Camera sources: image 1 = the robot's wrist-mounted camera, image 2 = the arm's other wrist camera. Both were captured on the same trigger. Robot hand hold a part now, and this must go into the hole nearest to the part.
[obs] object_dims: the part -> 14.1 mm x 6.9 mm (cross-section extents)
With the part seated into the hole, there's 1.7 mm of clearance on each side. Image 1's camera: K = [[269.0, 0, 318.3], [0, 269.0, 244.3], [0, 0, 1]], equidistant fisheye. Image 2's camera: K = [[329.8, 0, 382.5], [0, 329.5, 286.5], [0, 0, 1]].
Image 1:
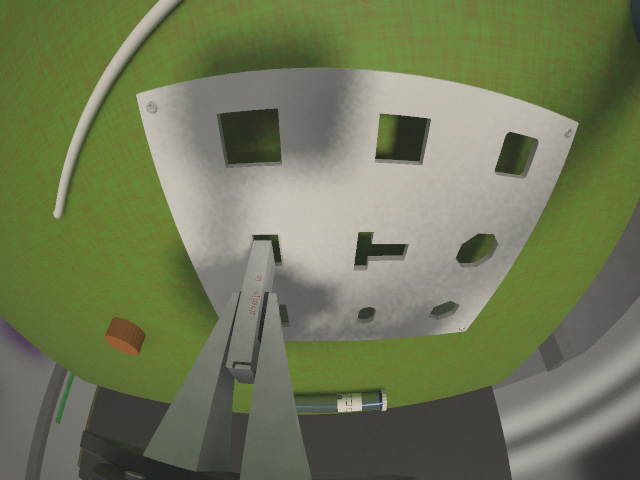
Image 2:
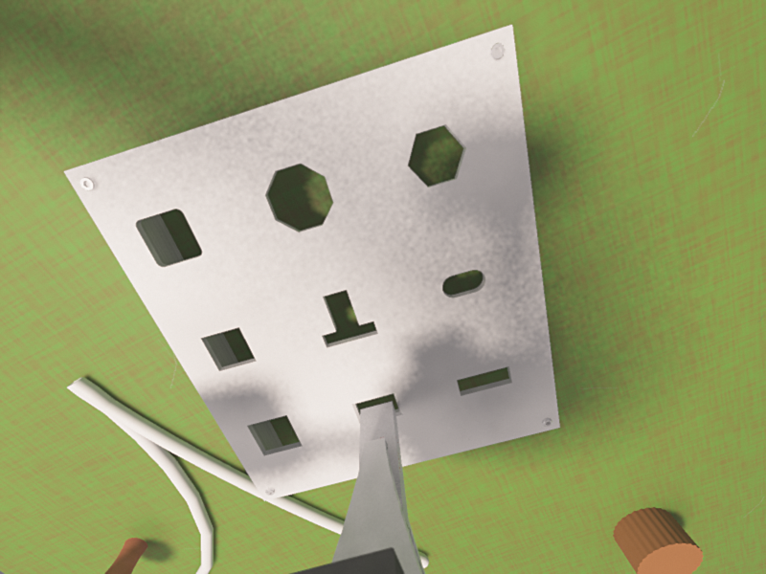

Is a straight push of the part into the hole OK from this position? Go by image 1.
Yes. It's lined up and straight, so push it straight in.
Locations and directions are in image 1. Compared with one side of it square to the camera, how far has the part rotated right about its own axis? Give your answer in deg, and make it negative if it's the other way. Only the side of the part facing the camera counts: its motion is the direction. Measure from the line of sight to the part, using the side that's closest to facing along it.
-16
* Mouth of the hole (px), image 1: (267, 252)
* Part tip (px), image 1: (265, 253)
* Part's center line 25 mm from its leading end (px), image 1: (255, 304)
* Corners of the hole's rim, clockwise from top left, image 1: (251, 236), (277, 236), (282, 267), (258, 267)
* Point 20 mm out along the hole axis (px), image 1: (260, 292)
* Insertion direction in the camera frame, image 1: [0.00, -0.68, 0.74]
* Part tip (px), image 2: (378, 411)
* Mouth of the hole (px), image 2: (377, 409)
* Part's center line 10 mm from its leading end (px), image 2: (379, 428)
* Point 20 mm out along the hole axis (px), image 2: (379, 446)
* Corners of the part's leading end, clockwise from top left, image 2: (360, 409), (391, 400), (395, 413), (365, 421)
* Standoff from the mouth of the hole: 0.000 m
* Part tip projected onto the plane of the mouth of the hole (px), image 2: (378, 410)
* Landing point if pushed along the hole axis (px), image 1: (265, 252)
